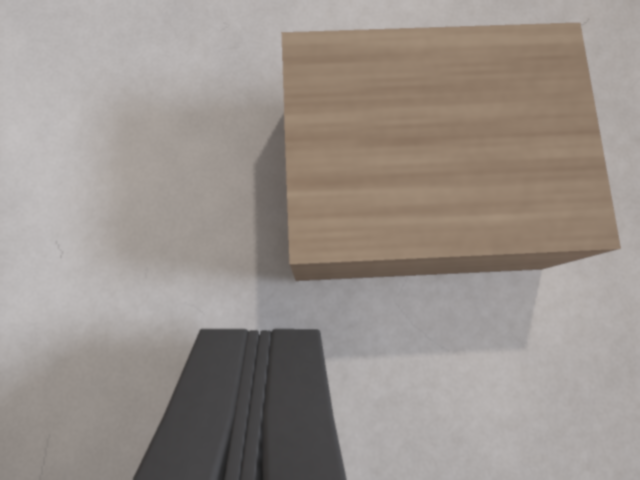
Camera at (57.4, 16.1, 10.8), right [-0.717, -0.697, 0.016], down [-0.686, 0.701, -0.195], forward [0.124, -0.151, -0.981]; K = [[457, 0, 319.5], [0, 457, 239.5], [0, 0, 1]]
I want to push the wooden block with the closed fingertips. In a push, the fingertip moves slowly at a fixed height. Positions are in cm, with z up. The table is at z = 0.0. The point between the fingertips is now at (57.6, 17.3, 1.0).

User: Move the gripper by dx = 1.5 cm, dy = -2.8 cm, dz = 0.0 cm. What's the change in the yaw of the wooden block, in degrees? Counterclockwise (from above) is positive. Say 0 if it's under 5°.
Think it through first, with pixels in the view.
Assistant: The push goes from (263, 368) to (305, 223).
In the view, it goes mostly up.
The center of mass is at (425, 163). Projected to the push's height, it's at (421, 169).
The push's line passes left of the center of mass.
Pushing up, left of the center of mass, turns it clockwise.
Answer: -20

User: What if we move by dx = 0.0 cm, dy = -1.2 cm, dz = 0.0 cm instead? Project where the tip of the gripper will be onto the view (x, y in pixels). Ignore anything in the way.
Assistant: (304, 326)

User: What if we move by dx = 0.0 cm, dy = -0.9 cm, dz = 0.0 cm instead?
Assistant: (293, 337)

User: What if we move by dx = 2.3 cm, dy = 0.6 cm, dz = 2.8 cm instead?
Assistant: (105, 304)

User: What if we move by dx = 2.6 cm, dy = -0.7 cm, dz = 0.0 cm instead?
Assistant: (201, 255)

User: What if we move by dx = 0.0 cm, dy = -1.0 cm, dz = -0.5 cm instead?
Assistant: (299, 331)
